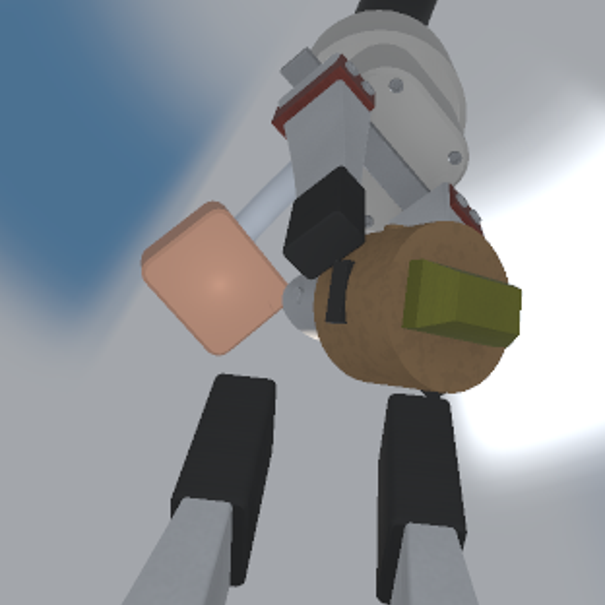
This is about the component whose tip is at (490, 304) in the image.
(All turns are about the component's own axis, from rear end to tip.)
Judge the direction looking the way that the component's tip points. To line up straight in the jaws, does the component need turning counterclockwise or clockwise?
Counterclockwise
